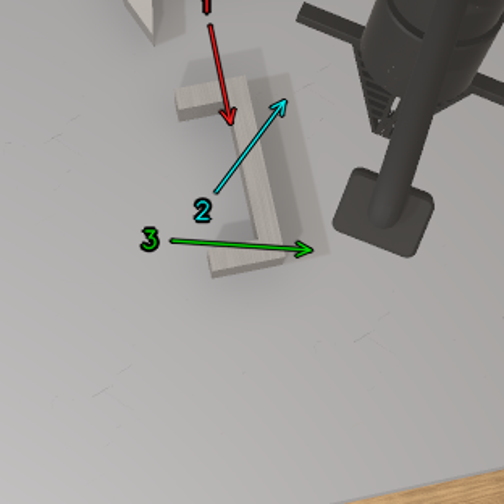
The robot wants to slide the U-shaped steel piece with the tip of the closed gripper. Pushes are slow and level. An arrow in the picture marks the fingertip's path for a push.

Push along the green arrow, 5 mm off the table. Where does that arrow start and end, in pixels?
From (171, 240) to (310, 250)

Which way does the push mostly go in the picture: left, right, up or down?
right

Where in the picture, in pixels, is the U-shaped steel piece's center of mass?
(240, 174)

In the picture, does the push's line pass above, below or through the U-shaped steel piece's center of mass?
Below it

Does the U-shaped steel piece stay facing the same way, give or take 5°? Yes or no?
No
